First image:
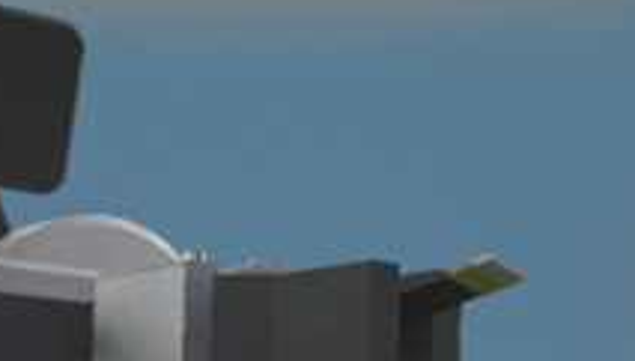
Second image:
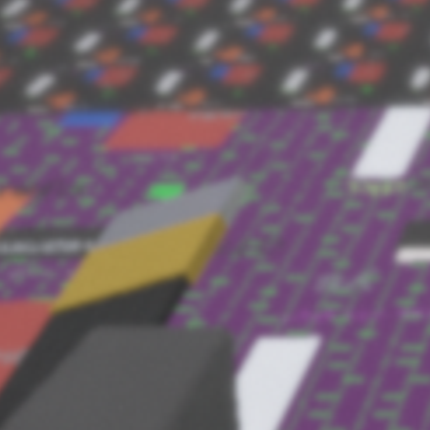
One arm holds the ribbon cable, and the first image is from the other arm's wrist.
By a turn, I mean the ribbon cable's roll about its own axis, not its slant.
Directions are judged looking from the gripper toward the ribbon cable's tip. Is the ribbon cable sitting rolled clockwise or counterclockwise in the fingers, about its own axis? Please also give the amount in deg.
Counterclockwise, 19 deg
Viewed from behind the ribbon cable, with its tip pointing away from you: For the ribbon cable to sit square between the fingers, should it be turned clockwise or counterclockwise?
Clockwise
